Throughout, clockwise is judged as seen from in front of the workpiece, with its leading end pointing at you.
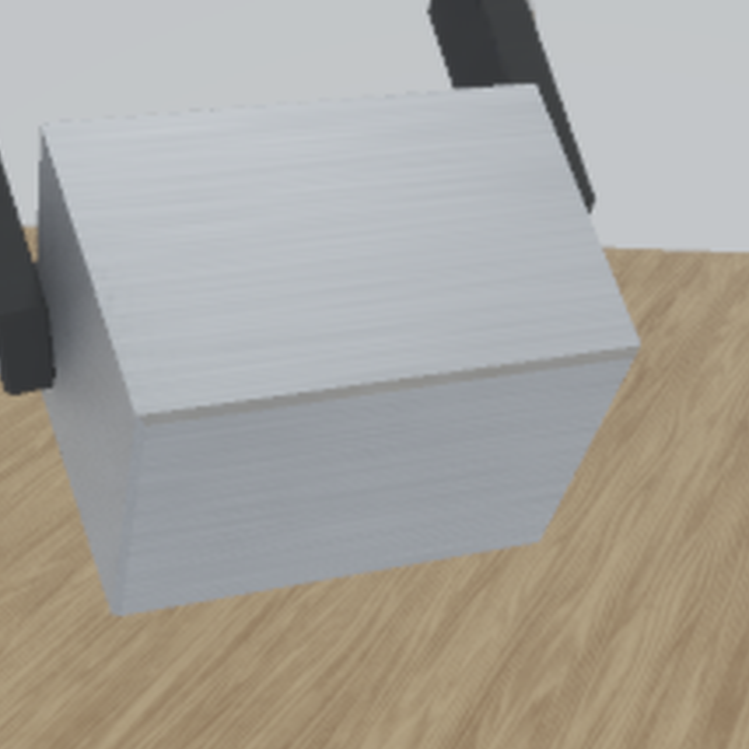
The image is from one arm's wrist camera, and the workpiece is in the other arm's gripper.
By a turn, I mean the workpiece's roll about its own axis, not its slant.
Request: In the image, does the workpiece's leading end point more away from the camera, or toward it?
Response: Toward
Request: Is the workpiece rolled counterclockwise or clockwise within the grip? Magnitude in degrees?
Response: Clockwise, 7°
